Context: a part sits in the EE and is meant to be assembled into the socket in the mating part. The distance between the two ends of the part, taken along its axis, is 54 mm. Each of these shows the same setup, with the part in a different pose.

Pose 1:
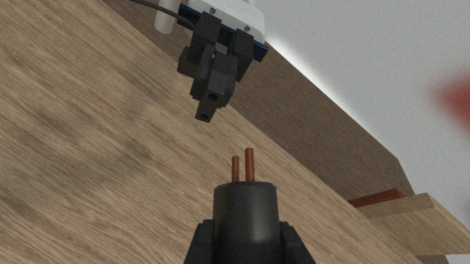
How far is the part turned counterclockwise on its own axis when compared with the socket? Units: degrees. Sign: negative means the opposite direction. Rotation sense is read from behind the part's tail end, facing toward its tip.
2.2
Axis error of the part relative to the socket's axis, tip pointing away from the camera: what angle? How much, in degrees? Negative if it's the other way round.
-13.6
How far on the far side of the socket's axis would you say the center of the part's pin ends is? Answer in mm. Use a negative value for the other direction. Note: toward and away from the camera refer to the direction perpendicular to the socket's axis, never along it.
5.4
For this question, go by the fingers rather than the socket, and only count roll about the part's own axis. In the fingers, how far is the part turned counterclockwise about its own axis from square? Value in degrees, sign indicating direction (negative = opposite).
-19.8
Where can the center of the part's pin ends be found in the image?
[241, 153]
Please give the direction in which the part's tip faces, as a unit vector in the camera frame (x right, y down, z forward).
[0.00, -0.92, 0.39]

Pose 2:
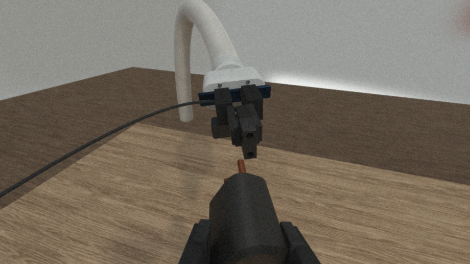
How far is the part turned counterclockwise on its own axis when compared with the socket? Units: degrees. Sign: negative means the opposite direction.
-33.2
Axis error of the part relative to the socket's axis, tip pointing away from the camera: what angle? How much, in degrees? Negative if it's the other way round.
0.0
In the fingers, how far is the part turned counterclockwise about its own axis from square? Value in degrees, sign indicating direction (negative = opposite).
-26.6
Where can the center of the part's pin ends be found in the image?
[233, 170]
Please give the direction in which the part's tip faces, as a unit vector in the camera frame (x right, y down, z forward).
[-0.12, -0.56, 0.82]

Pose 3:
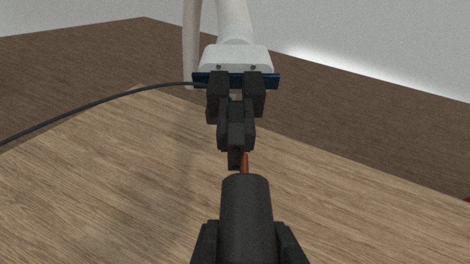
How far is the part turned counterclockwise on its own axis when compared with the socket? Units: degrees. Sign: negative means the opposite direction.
0.0
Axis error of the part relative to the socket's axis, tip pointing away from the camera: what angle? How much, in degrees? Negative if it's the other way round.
-0.1
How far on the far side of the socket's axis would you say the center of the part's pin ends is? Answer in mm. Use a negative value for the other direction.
2.8
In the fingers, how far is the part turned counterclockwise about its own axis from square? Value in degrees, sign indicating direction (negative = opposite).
1.2
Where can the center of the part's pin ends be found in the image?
[243, 163]
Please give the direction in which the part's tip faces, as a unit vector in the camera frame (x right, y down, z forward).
[0.02, -0.71, 0.70]

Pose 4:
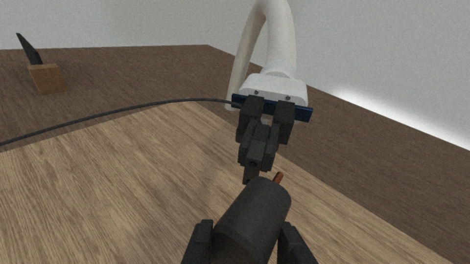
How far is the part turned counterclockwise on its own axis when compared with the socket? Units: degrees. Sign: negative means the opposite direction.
0.0
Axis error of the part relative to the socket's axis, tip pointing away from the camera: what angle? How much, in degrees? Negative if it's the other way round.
9.4
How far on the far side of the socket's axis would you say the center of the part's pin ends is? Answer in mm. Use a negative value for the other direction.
2.1
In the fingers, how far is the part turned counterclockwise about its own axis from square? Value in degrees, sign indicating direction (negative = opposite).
-5.5
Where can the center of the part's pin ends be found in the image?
[276, 184]
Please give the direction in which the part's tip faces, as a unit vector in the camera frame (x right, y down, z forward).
[0.54, -0.35, 0.77]

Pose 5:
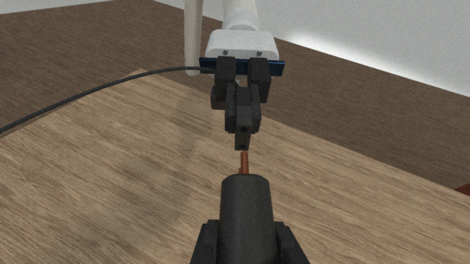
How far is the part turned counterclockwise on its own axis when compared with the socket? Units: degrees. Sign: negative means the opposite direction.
0.0
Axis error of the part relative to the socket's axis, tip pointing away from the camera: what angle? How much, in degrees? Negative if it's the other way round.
0.0
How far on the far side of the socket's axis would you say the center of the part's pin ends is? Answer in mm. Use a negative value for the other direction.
0.1
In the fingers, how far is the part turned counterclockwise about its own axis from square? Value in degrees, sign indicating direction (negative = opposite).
0.0
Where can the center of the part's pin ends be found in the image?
[243, 161]
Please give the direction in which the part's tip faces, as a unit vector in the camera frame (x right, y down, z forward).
[0.01, -0.75, 0.66]

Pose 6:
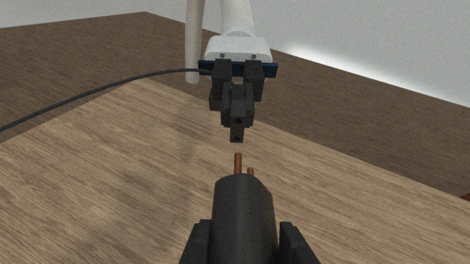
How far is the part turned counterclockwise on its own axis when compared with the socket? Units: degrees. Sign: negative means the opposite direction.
28.1
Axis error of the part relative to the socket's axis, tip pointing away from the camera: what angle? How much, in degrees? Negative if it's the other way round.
-2.1
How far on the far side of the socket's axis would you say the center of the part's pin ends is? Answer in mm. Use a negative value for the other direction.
0.2
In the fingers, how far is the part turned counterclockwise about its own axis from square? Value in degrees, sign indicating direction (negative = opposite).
28.1
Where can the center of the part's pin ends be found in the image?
[244, 161]
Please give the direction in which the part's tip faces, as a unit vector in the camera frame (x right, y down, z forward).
[0.02, -0.74, 0.67]

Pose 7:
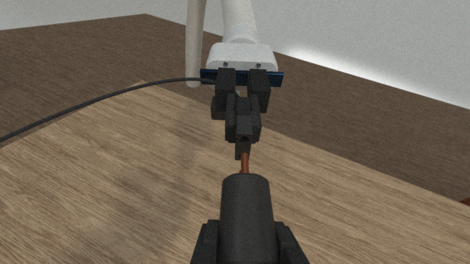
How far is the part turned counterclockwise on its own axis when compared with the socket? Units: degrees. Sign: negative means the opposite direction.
0.0
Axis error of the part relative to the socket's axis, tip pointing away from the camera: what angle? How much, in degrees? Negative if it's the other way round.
0.0
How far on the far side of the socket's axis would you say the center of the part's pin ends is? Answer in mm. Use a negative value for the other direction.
0.0
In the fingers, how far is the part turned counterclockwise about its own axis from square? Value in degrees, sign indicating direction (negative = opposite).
0.0
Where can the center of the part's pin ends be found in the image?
[243, 163]
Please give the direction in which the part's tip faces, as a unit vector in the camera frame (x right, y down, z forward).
[0.02, -0.71, 0.70]
